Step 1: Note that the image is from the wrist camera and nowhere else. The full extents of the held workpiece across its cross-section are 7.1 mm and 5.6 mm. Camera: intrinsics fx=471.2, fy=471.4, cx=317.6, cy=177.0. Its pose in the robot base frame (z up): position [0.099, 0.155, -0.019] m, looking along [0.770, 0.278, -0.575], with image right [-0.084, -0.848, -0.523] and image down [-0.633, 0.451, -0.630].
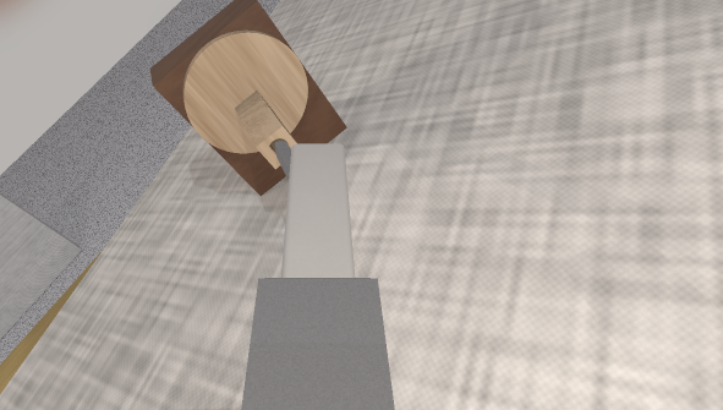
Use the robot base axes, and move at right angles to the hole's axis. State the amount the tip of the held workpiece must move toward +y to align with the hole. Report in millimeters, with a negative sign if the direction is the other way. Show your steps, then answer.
Move to the right ≈ 1.2 mm, along [0.25, -0.79, -0.56]
Move toward the bottom of the picture ≈ 3.1 mm, along [-0.17, 0.53, -0.83]
y: 1.2 × -0.79 + 3.1 × 0.53 = 0.7 mm
Answer: 0.7
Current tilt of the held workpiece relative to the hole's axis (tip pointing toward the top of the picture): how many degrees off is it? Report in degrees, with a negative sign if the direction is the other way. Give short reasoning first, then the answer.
Tip at [280, 149]
10 mm back along its center line: [285, 157]
If it were straight, that would be at [287, 160]
The difference has a component of 3.4 px toward the top of the picture
At about 2.35 px/mm, that's 3.4 / 2.35 = 1.4 mm
Its rear end leans asin(1.4 / 10) = 8° that way, so its tip points toward the bottom of the picture
Answer: -8
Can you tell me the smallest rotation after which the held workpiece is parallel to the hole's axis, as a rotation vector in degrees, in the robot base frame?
[3, -10, 0]
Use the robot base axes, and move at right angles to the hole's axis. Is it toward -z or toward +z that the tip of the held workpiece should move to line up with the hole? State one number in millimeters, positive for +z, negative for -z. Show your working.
Move to the right ≈ 1.2 mm, along [0.25, -0.79, -0.56]
Move toward the bottom of the picture ≈ 3.1 mm, along [-0.17, 0.53, -0.83]
z: 1.2 × -0.56 + 3.1 × -0.83 = -3.2 mm
Answer: -3.2
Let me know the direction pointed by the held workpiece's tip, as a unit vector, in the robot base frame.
[0.94, 0.29, -0.18]
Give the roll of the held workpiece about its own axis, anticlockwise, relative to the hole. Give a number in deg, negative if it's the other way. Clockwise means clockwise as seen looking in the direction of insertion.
-31
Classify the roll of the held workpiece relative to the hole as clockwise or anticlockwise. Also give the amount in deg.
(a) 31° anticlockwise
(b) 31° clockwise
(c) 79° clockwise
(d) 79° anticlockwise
b
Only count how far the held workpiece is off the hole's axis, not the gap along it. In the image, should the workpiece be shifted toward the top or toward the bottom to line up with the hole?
Toward the bottom
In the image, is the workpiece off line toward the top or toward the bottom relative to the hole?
Toward the top
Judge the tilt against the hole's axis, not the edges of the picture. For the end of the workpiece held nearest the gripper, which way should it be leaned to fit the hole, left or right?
right
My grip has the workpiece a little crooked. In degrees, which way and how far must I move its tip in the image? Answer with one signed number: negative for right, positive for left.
6°
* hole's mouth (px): [279, 148]
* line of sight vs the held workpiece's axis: 20°
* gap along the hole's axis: 7.4 mm
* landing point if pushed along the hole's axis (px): [275, 141]
